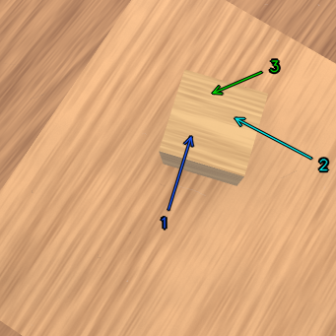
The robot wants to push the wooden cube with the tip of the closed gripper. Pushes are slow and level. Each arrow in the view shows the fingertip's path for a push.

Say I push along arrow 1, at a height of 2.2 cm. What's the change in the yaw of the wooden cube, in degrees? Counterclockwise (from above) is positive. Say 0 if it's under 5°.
-32
